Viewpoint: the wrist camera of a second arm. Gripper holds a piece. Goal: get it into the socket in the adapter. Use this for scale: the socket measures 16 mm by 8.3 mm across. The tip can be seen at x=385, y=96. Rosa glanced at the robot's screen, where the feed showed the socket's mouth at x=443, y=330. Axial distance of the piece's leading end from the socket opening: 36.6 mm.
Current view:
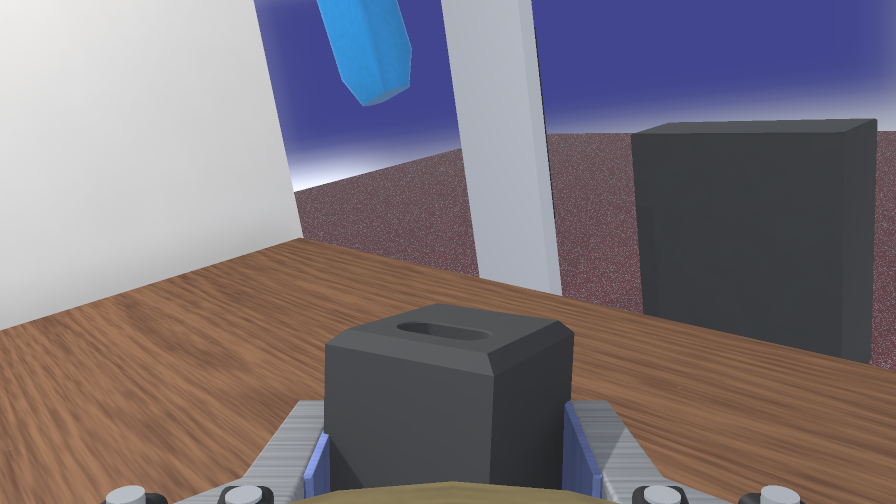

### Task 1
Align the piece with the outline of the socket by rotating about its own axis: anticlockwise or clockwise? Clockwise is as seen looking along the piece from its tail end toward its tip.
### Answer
anticlockwise

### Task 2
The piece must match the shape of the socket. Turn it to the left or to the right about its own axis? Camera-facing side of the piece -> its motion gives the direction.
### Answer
right

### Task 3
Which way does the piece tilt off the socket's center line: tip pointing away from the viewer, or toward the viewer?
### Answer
toward

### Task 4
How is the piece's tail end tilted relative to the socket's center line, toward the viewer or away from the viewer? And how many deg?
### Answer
away, 2.7°

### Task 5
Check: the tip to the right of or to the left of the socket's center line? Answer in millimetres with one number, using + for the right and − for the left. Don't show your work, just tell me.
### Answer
-10.2

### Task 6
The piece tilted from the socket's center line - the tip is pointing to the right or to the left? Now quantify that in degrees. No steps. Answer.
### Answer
right, 19.1°

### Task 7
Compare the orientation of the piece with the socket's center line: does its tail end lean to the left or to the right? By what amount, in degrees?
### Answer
left, 19.1°

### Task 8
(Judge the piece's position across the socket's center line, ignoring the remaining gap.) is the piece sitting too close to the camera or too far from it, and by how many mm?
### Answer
too close to the camera, 8.4 mm

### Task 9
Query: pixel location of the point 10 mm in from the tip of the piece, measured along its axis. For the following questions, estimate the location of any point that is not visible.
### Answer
x=364, y=29

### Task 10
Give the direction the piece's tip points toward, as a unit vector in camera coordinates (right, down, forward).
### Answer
[0.29, 0.95, 0.08]

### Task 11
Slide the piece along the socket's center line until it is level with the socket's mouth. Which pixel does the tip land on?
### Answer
x=379, y=340
